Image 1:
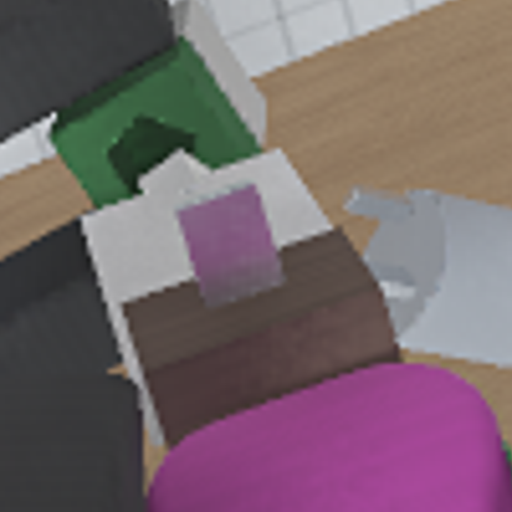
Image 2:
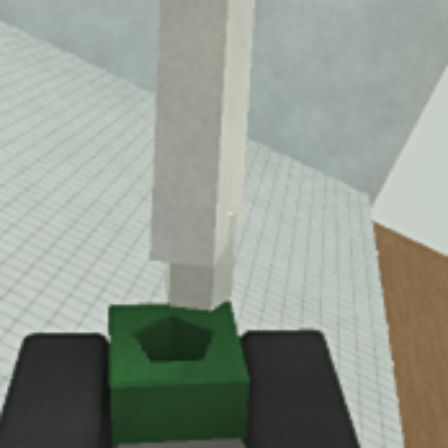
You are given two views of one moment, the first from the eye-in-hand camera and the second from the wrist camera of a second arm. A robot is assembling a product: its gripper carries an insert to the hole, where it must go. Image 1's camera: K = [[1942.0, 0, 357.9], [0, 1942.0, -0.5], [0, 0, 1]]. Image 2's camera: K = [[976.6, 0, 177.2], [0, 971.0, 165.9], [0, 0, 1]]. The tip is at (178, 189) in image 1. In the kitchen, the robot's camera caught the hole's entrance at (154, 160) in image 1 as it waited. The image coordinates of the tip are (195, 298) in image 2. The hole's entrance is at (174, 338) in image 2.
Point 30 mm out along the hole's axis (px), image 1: (125, 295)
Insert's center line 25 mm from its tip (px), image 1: (223, 284)
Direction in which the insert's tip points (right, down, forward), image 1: [-0.24, -0.22, 0.95]
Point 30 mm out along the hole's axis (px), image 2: (174, 92)
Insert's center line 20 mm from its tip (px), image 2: (204, 124)
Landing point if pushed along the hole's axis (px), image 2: (195, 329)
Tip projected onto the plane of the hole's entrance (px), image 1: (181, 172)
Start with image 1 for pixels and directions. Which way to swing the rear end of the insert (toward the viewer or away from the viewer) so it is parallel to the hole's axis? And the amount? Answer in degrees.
Away, 6°
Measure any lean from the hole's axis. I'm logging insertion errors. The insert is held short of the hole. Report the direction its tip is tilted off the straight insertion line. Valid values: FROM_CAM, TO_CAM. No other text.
FROM_CAM
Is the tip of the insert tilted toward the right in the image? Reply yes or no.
no
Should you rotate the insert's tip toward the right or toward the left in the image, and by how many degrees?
Toward the right, 12°
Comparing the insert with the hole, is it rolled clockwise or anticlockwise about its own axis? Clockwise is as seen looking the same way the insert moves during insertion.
Clockwise
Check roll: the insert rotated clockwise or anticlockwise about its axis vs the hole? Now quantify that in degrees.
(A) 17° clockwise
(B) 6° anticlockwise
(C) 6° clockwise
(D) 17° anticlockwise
A
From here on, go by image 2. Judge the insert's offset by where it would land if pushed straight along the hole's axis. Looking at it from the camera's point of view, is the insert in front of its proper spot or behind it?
behind
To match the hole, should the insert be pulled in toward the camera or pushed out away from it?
Pulled in
